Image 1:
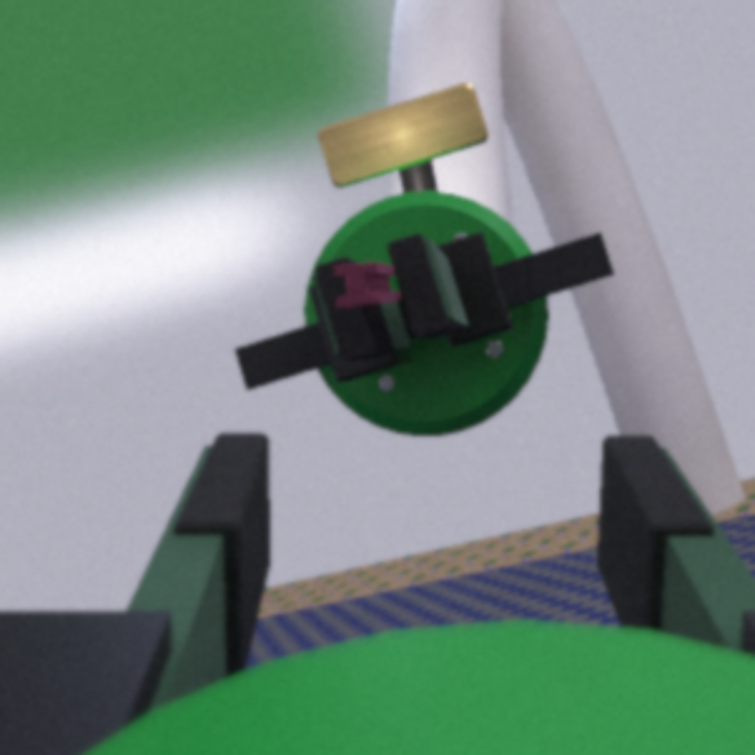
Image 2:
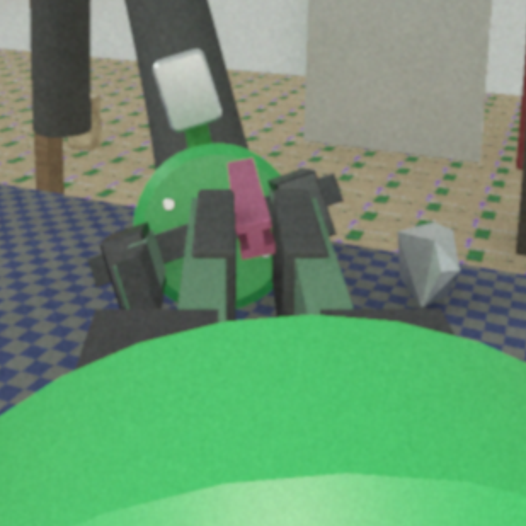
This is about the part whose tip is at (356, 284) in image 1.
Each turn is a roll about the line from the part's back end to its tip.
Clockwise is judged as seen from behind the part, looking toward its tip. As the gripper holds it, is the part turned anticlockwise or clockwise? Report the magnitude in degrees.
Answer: Anticlockwise, 11°
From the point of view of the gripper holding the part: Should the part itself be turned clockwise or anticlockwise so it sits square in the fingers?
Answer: Clockwise
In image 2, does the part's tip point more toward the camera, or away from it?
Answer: Away
